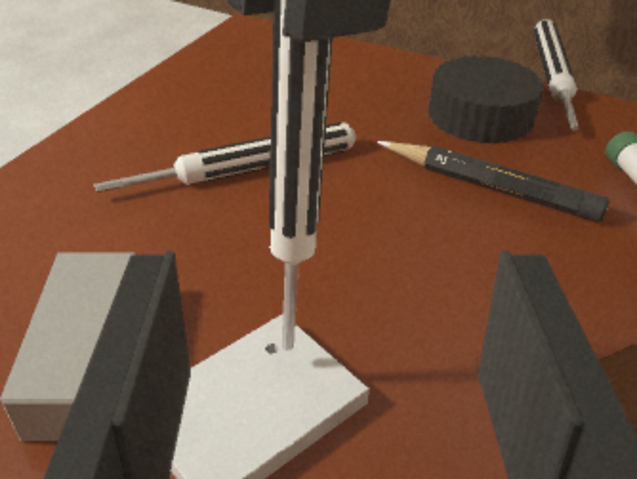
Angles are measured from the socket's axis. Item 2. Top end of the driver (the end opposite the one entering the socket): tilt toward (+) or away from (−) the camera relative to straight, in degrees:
-5.4°

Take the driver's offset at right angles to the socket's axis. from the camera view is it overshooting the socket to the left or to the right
to the right

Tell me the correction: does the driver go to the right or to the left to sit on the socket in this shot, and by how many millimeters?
To the left, 4.5 millimeters

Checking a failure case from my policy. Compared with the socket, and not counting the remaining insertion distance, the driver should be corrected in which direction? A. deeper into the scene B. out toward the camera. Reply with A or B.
A

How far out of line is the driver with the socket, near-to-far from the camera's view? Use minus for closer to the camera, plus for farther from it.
-5.4 mm

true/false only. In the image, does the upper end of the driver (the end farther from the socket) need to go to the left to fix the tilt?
true

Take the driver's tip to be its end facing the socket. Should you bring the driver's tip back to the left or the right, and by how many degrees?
The right, 2.8°

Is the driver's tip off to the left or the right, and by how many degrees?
The left, 2.8°
